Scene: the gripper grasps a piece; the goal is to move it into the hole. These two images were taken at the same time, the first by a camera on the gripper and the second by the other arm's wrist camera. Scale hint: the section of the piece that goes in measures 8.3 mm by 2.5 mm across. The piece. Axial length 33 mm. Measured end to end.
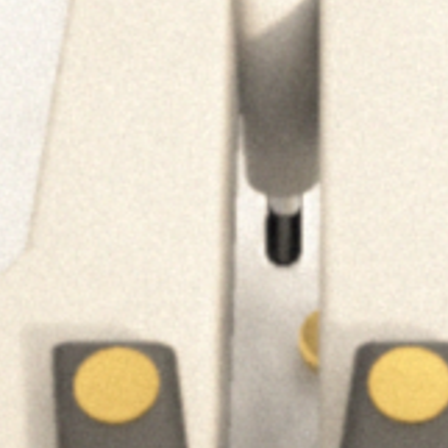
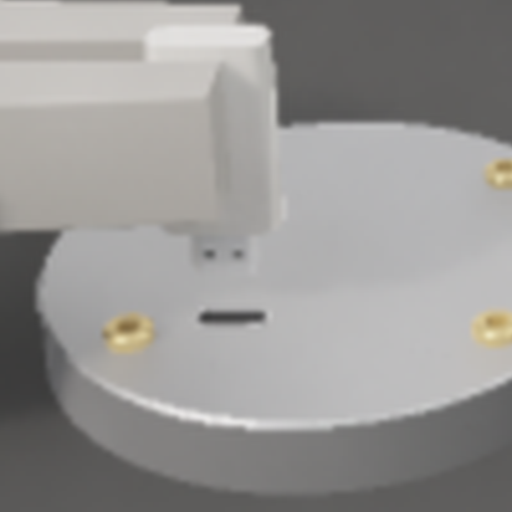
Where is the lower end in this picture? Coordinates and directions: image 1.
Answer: (285, 173)

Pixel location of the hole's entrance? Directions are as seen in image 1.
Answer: (284, 222)

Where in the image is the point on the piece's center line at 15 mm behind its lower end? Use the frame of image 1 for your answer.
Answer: (281, 56)

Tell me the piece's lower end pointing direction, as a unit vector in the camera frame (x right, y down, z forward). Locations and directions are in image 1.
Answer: [0.00, 0.52, 0.86]

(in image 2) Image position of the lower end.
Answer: (227, 271)

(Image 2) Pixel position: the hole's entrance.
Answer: (231, 317)

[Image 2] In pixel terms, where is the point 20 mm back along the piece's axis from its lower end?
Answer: (215, 131)

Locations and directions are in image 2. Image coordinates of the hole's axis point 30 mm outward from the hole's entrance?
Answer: (213, 109)

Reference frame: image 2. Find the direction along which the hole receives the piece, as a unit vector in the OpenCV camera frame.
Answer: [-0.02, 0.91, 0.41]

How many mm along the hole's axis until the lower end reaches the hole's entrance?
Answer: 7.1 mm

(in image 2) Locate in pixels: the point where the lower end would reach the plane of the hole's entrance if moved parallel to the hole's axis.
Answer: (231, 318)

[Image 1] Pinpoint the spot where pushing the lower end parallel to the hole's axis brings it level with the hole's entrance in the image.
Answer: (287, 222)

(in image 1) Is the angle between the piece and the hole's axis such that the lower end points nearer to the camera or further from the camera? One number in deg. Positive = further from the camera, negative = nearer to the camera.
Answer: 0

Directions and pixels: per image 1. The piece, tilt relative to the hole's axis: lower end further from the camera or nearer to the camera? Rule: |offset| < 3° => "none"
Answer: none
